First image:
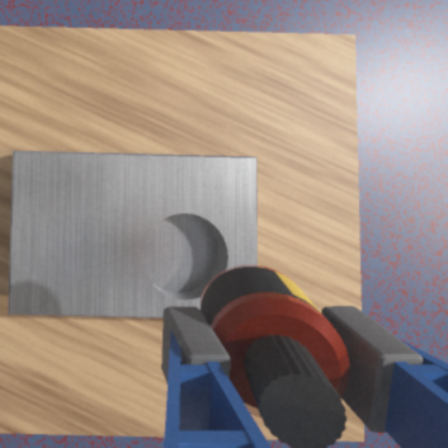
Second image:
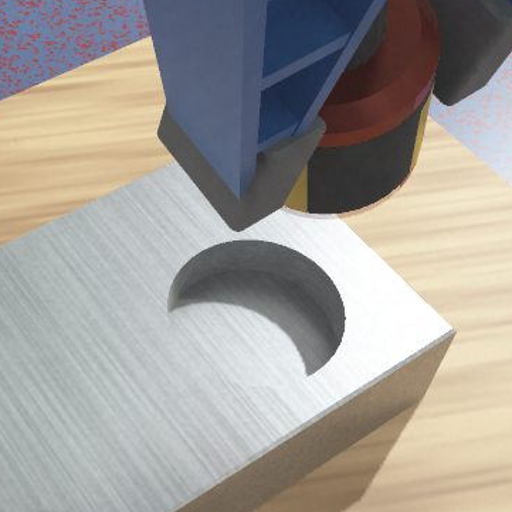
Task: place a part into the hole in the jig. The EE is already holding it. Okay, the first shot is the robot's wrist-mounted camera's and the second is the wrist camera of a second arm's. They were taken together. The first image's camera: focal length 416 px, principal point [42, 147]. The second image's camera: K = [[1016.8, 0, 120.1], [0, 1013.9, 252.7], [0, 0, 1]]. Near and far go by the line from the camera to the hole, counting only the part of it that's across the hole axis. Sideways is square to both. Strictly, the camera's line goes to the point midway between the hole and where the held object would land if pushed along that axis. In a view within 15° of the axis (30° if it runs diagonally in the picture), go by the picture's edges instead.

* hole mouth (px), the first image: [185, 256]
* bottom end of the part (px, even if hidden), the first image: [251, 310]
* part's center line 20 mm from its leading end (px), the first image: [274, 356]
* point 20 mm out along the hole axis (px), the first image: [211, 271]
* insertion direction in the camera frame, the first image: [0.00, 0.06, 1.00]
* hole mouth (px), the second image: [256, 309]
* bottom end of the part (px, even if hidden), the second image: [324, 144]
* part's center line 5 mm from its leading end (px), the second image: [325, 123]
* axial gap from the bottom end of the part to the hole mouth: 39.0 mm
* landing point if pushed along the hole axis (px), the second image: [279, 325]
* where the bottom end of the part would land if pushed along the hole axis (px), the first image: [189, 269]
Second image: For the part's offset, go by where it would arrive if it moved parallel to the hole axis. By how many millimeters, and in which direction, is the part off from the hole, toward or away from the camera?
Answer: 1.9 mm toward the camera
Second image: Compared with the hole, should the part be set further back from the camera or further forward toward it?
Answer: Further back
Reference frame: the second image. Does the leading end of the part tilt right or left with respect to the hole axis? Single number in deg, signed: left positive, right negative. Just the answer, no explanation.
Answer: -6
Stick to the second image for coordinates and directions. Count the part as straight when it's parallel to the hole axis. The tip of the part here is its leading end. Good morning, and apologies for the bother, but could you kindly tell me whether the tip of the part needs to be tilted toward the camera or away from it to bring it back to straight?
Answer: Toward
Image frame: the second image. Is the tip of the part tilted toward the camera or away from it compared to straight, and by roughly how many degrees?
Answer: Away from the camera, 16°
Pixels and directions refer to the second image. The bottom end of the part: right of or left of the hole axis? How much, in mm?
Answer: 3.9 mm right
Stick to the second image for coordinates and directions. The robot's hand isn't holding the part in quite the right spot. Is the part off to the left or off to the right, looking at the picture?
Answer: It's off to the right.
